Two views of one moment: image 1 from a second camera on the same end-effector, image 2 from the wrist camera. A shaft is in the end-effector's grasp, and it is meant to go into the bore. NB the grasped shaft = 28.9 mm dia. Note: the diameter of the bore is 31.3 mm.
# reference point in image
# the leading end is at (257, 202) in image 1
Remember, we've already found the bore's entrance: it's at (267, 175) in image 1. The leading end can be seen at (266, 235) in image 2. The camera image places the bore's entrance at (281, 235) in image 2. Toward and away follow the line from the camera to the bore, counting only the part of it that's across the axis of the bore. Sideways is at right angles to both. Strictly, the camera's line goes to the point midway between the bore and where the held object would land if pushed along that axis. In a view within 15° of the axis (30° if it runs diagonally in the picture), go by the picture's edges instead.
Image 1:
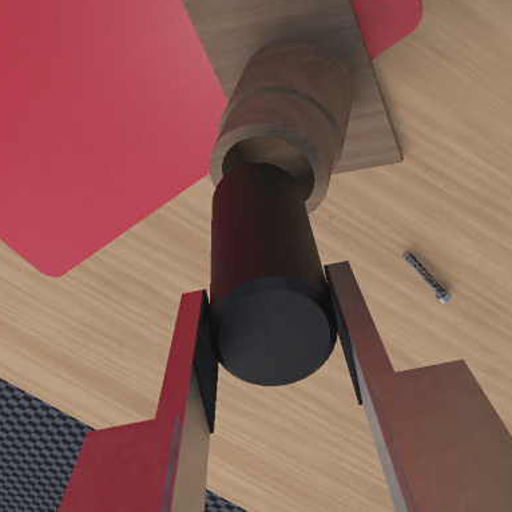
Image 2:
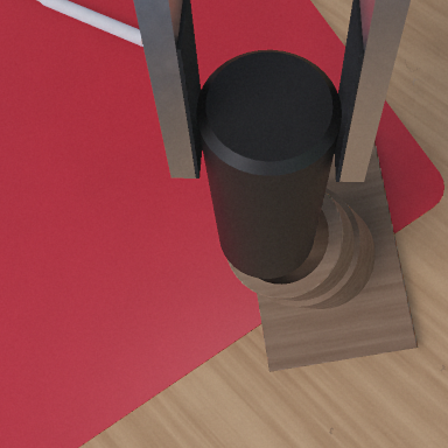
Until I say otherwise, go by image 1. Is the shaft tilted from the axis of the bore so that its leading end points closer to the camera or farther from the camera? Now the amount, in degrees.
Farther, 19 degrees

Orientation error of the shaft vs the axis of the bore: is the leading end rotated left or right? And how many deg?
Left, 10 degrees

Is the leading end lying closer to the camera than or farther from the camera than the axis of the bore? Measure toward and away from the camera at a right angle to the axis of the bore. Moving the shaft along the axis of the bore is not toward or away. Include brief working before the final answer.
Image 1: leading end at (257, 202), bore at (267, 175)
Image 2: leading end at (266, 235), bore at (281, 235)
Let g be the gap along the axis, d the offset away from image 1's camera, and s the offset to the right in image 1
s ≈ -0.3 mm
In image 1 it looks 9.1 mm out along the axis: 0.63 g + 0.78 d = 9.1
In image 2 it looks 1.7 mm across the axis (down is positive): 1.0 d - 0.01 s = 1.7
Solving: g = 12.3 mm, d = 1.7 mm
Final answer: Farther
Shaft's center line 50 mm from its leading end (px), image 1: (267, 283)
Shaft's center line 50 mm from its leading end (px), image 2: (268, 160)
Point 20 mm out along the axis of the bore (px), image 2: (262, 226)
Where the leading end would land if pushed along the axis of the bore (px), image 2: (278, 240)
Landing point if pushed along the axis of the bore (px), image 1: (265, 179)

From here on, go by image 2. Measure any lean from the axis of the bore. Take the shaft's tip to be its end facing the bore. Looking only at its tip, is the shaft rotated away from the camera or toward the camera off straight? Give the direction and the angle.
Away from the camera, 11°

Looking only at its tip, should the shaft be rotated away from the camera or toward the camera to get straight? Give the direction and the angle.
Toward the camera, 11°

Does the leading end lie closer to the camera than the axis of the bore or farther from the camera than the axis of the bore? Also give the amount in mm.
Farther, 0.4 mm
